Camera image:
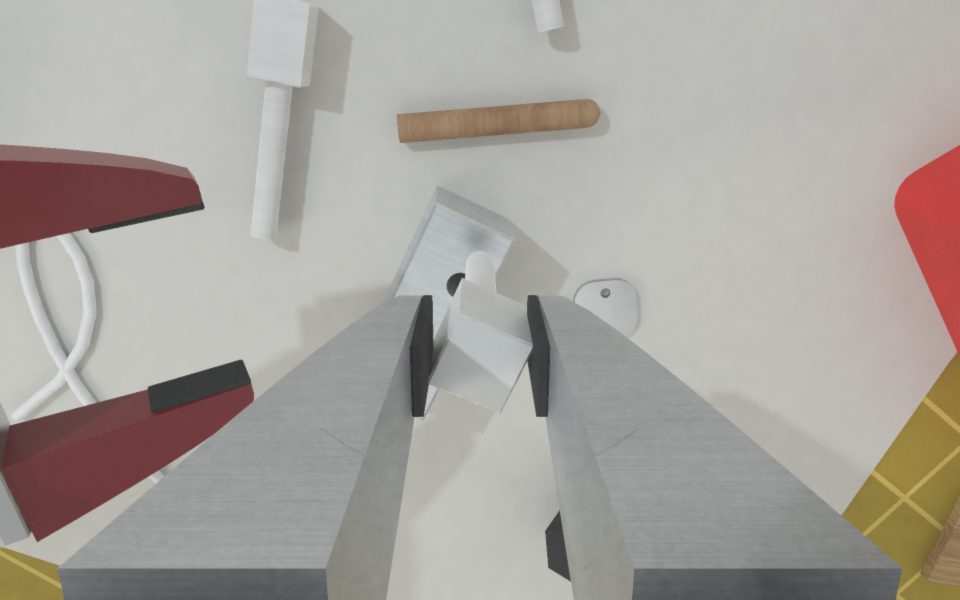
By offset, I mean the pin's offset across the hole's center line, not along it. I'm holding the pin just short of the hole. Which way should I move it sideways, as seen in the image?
Left.

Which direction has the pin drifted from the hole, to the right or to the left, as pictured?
It has drifted to the right.

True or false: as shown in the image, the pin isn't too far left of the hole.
True

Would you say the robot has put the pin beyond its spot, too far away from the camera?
No

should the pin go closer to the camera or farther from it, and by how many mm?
farther from the camera, 10 mm

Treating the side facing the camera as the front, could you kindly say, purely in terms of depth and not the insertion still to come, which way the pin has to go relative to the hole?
Toward the back

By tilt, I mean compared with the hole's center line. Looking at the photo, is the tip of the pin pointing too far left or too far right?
It's pointing too far right.

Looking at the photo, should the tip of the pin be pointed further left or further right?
It should be pointed further left.
